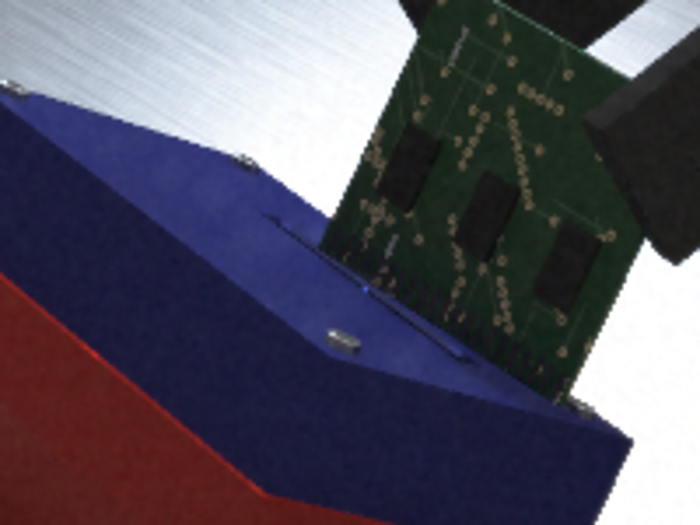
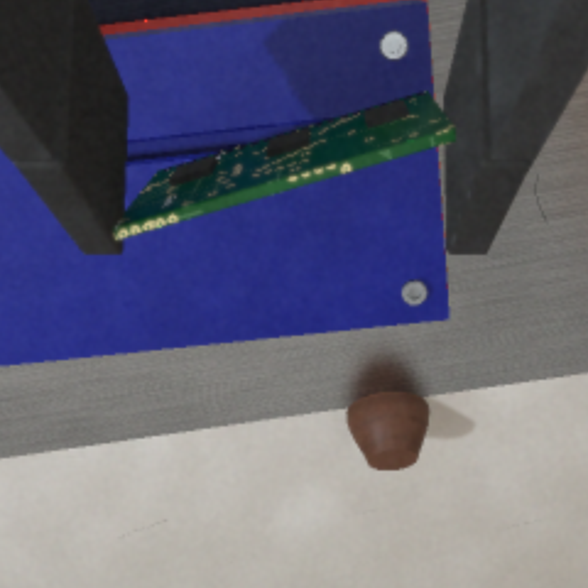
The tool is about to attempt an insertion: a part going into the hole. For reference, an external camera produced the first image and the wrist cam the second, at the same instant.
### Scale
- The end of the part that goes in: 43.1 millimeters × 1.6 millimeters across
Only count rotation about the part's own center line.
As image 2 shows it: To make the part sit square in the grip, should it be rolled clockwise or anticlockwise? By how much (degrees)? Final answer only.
Clockwise, 16°
